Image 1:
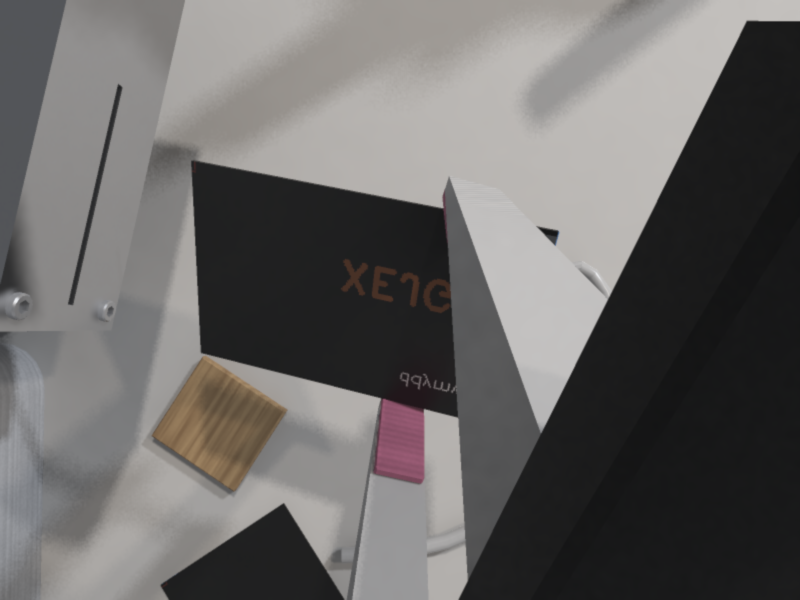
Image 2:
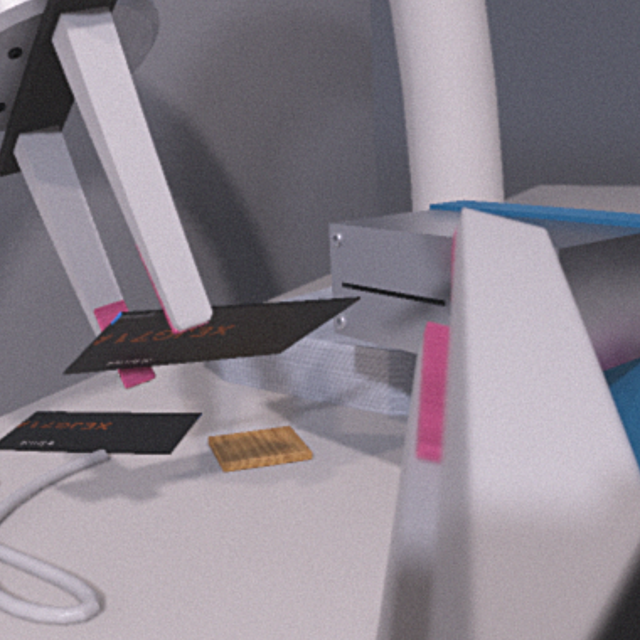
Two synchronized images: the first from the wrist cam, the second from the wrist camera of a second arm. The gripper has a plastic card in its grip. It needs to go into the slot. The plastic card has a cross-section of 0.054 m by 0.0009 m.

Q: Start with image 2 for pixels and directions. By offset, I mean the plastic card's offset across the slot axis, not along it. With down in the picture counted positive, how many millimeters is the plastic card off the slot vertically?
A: 6 mm
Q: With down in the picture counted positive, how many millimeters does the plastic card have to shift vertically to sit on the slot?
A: -6 mm
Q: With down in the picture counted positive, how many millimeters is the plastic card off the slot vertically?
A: 6 mm
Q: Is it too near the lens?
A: No
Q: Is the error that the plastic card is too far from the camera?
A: Yes
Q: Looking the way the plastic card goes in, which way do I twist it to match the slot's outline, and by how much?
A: Clockwise, 30°
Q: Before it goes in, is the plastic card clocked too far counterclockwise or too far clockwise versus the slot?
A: counterclockwise
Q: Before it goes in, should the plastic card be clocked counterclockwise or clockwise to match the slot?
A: clockwise
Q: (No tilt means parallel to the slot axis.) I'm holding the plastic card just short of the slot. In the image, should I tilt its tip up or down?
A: Up
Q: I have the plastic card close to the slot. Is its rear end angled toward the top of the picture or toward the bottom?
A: Top
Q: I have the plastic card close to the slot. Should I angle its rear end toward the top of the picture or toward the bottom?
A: Bottom
